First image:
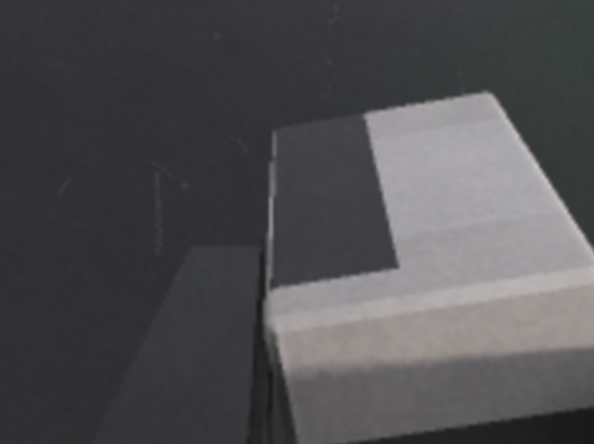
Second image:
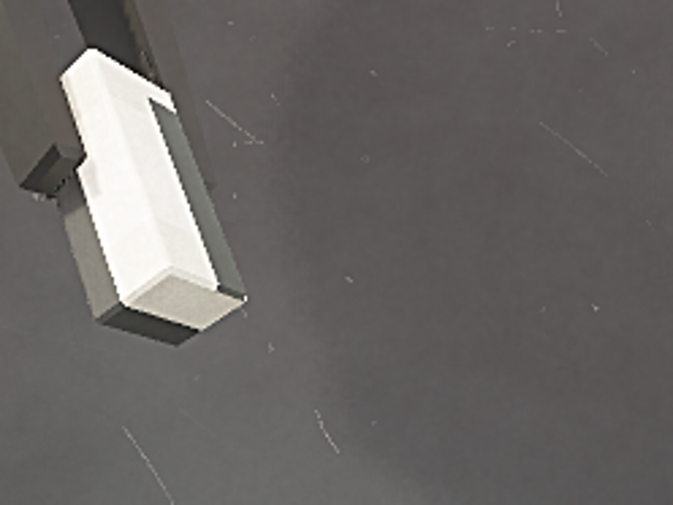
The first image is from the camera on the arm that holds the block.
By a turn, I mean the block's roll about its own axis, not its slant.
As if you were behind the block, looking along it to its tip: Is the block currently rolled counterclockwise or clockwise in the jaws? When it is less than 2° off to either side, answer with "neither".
counterclockwise

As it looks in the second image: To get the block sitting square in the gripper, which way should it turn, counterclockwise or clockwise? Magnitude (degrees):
counterclockwise, 10°
